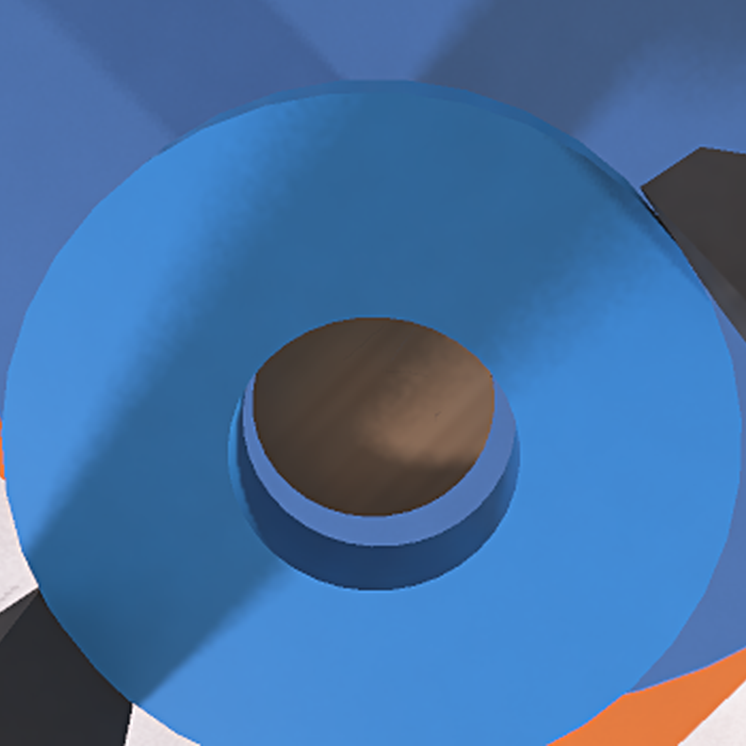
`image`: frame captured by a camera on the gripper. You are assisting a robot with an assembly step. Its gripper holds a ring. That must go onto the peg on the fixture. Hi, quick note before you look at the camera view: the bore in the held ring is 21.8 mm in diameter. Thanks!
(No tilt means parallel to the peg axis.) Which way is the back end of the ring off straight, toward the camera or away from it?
Away from the camera, by 2°.
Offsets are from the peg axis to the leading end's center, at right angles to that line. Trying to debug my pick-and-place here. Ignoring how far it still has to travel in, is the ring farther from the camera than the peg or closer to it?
Farther
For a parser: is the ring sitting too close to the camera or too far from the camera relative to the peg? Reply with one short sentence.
It is too far from the camera.
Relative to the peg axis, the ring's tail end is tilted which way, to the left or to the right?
left
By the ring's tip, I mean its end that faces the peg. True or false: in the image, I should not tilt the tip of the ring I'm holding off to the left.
False
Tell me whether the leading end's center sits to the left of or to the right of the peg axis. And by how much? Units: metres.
right, 0.0006 m
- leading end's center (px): [379, 419]
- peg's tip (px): [373, 403]
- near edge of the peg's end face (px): [384, 286]
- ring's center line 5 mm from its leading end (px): [375, 446]
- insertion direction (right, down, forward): [-0.05, -0.15, 0.99]
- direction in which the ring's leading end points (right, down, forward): [-0.02, -0.17, 0.98]
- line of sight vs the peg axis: 21°
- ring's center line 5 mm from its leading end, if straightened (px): [377, 445]
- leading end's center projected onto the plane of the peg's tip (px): [380, 414]
